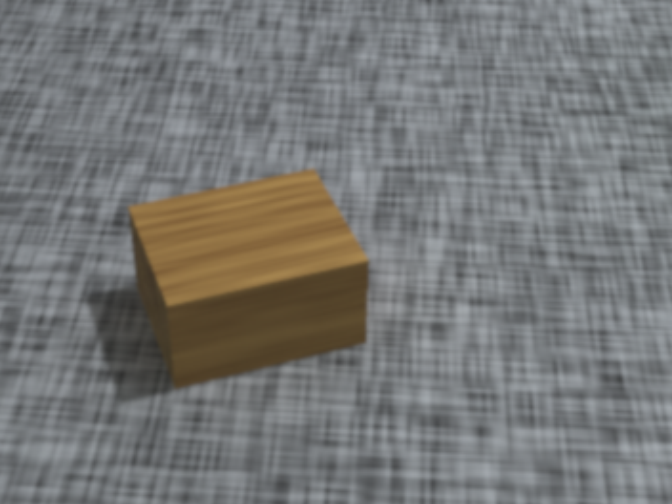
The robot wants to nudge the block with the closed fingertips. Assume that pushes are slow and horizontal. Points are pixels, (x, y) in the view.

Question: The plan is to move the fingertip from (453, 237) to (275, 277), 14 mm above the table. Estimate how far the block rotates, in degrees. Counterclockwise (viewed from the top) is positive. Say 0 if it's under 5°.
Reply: 0

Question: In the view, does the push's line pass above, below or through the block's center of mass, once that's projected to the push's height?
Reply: Through it

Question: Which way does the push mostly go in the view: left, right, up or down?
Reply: left
